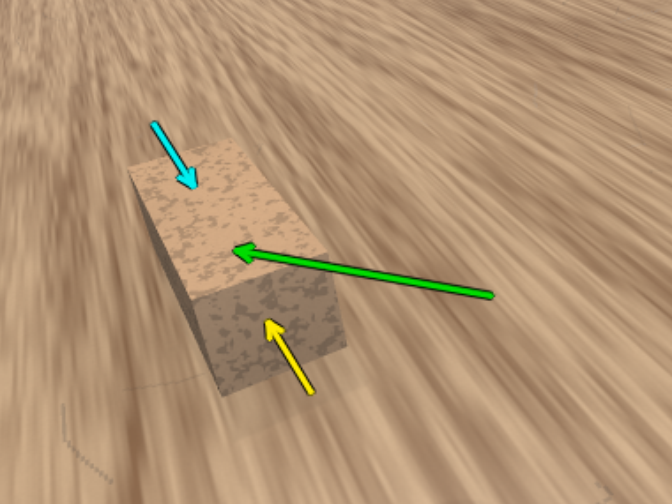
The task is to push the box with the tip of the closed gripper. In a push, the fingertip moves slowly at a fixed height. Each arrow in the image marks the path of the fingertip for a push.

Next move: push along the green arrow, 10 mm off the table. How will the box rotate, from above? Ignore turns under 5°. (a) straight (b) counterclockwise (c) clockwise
c
